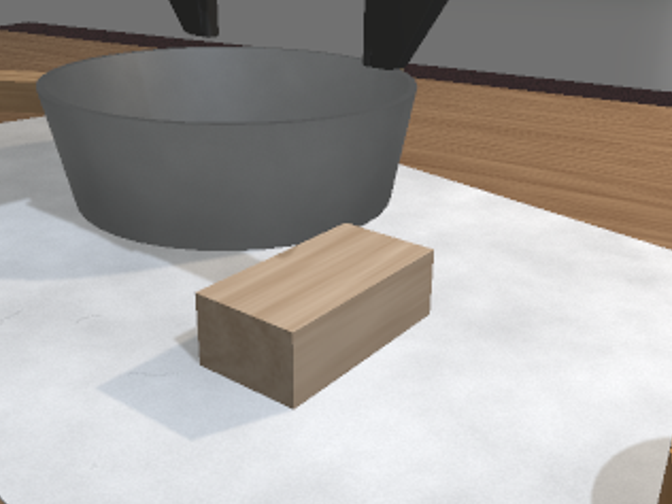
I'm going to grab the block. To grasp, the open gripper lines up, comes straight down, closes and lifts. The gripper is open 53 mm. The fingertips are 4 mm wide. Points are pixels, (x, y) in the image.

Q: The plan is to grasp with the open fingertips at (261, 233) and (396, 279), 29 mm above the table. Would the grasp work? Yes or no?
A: No
